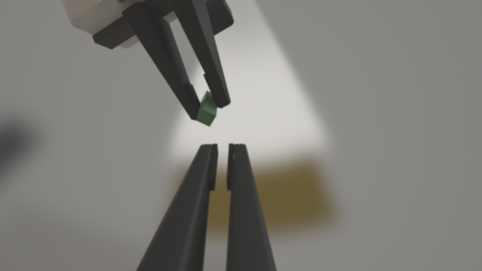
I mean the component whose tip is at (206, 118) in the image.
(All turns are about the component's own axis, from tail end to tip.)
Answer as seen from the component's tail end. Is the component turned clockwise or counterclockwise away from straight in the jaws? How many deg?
clockwise, 32°

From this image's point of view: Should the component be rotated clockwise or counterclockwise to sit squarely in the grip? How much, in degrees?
clockwise, 32°

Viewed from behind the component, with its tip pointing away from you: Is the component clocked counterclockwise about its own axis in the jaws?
no
